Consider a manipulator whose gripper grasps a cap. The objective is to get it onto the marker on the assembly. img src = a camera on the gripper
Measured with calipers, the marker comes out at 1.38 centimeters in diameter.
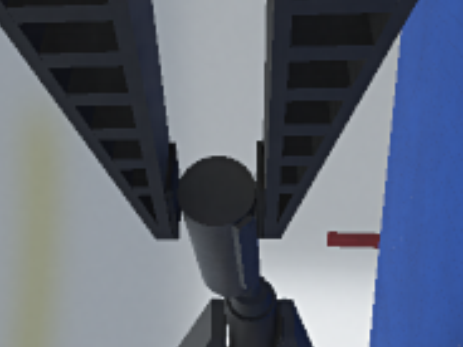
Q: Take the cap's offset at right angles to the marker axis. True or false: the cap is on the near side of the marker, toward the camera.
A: False
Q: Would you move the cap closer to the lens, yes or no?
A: Yes
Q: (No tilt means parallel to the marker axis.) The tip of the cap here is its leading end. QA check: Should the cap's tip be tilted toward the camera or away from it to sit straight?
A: The tip should be tilted 7.8° toward the camera.
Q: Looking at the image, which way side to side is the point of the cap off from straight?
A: Right
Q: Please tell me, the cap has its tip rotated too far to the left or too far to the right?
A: Too far to the right.
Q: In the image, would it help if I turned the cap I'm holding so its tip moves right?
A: No
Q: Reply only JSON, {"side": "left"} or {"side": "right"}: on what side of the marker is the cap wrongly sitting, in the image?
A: {"side": "left"}
